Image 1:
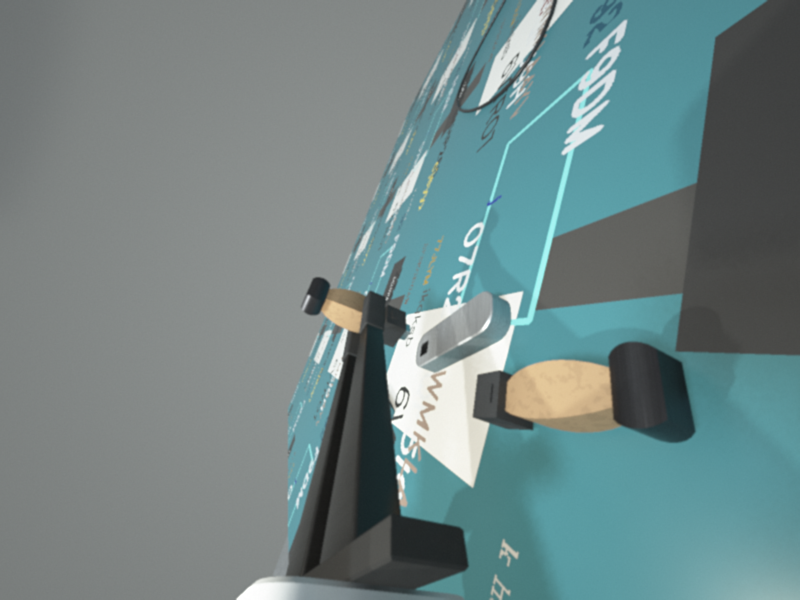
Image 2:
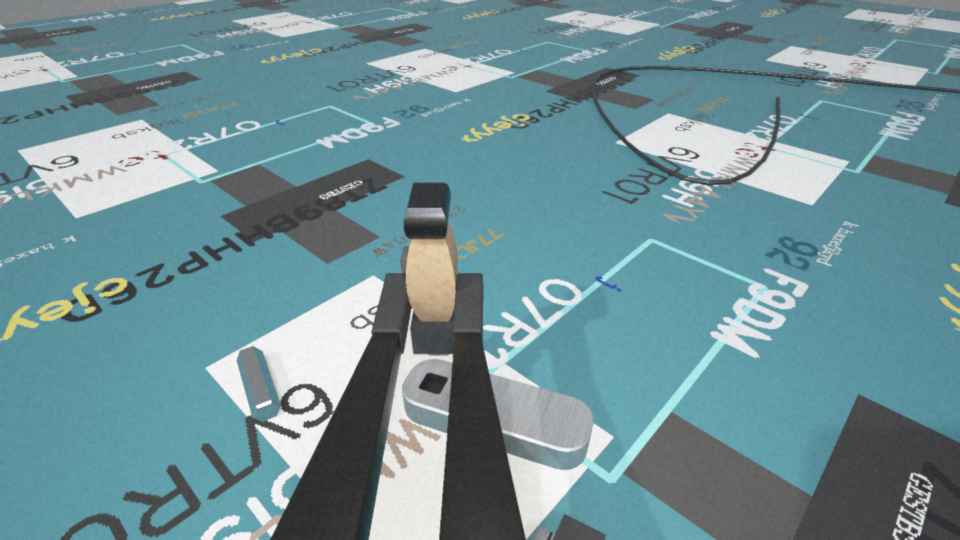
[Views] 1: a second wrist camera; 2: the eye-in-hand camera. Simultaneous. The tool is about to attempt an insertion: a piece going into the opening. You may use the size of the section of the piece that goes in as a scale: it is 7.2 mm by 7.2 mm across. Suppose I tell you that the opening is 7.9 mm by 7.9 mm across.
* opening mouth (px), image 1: (424, 348)
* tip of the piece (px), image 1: (407, 332)
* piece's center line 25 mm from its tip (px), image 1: (366, 316)
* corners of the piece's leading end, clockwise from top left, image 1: (410, 324), (410, 333), (404, 341), (404, 332)
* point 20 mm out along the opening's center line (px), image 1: (392, 336)
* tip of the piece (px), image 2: (439, 348)
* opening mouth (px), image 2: (433, 382)
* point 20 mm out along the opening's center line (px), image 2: (429, 341)
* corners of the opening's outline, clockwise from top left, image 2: (428, 371), (448, 377), (439, 394), (417, 388)
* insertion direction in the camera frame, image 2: [0.00, 0.79, 0.61]
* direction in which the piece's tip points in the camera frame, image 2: [0.00, 0.79, 0.61]
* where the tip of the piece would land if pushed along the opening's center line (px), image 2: (440, 372)
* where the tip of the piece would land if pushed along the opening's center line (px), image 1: (425, 340)
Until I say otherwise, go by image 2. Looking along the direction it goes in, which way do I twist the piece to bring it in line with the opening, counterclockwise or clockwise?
Twist it 21° clockwise.
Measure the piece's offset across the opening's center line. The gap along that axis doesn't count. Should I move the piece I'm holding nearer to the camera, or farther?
I should move it nearer.
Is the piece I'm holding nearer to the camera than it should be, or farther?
It's farther than it should be.
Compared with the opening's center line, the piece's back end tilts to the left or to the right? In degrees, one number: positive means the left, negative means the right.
0
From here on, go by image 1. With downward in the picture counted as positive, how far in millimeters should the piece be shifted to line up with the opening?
+5 mm
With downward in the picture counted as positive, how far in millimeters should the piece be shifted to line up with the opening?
+5 mm
